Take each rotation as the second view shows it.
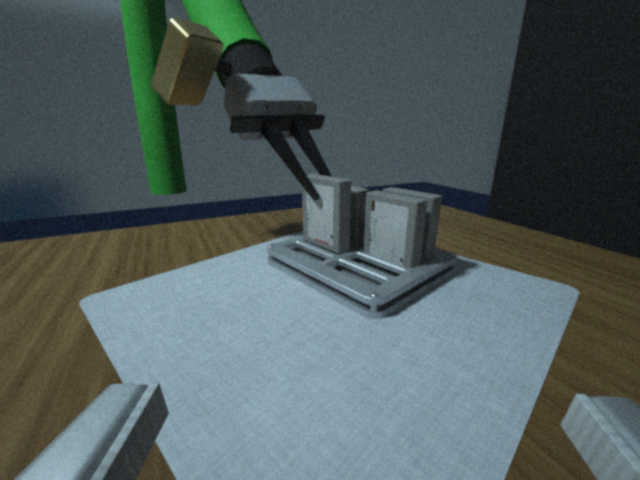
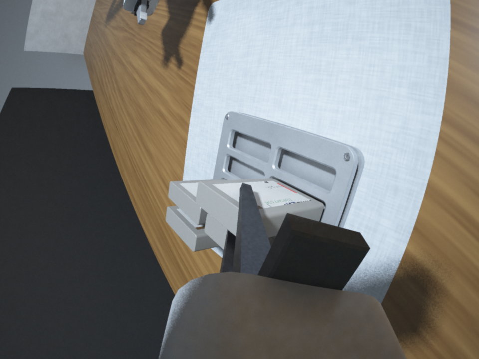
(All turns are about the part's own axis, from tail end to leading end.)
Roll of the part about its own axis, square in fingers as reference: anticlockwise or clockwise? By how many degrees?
anticlockwise, 8°

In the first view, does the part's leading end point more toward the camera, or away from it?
away
